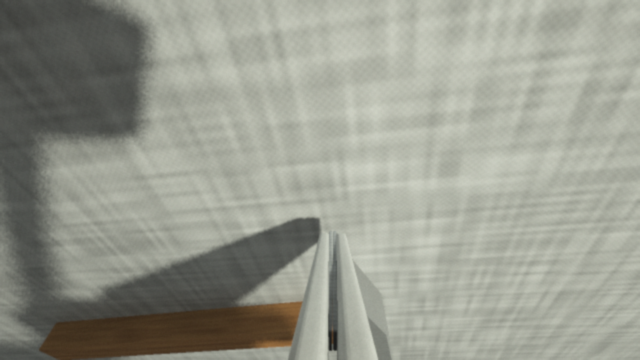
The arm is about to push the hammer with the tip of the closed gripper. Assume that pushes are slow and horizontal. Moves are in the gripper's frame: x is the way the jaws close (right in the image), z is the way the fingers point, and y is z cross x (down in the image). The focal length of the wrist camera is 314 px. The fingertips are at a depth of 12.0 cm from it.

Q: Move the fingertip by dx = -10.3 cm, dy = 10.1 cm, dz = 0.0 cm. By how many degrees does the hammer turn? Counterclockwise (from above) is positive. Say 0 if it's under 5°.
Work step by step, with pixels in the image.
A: The push goes from (332, 242) to (164, 343).
In the image, it goes mostly left.
The center of mass is at (340, 327).
The push's line passes above the center of mass.
Pushing left, above the center of mass, turns it counterclockwise.
Answer: 10
